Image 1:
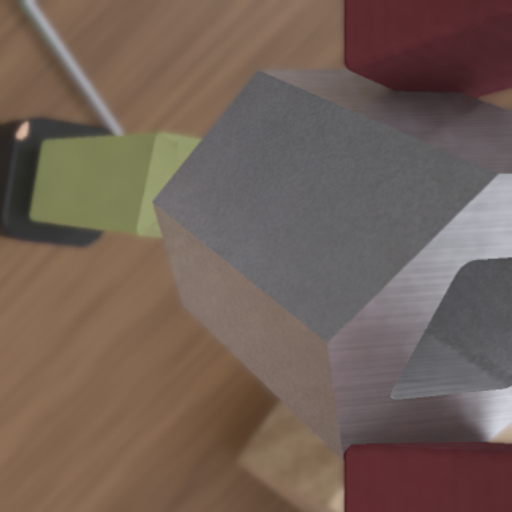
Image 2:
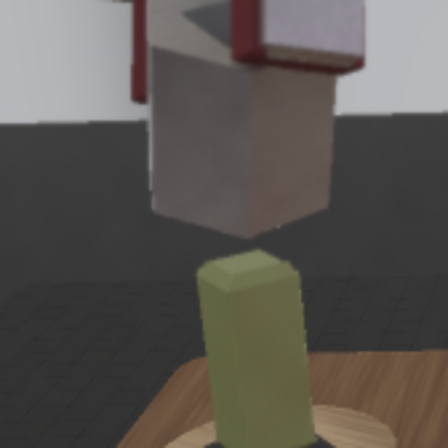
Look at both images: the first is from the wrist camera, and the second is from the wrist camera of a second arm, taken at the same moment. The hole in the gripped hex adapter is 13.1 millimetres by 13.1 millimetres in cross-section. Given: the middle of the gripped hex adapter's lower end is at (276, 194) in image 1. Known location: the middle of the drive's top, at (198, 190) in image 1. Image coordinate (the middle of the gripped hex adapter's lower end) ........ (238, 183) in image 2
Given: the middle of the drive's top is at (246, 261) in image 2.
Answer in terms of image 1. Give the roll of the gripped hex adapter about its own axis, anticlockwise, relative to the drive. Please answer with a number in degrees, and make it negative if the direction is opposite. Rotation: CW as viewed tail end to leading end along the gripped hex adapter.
9.8

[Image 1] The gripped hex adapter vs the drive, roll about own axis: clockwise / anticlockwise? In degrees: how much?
anticlockwise, 9.8 degrees

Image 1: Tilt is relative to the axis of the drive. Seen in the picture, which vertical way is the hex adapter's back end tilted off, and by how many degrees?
Down, 19.9°

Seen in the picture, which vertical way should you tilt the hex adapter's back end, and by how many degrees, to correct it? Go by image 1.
Up, 19.9°

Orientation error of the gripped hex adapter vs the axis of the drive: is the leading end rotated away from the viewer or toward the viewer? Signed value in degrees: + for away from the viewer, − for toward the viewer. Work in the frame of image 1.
3.2

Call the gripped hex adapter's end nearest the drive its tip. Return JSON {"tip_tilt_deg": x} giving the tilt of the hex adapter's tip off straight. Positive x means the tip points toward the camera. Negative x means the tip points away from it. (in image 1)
{"tip_tilt_deg": -3.2}

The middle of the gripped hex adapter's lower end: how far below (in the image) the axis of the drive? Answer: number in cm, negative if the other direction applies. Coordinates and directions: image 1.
0.01
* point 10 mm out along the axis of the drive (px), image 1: (256, 192)
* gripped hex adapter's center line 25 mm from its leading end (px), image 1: (454, 306)
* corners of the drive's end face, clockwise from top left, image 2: (202, 261), (262, 247), (290, 262), (229, 277)
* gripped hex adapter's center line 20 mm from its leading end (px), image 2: (240, 72)
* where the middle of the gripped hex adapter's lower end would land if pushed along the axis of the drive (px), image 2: (246, 261)
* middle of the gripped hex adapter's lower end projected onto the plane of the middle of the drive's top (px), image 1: (197, 191)
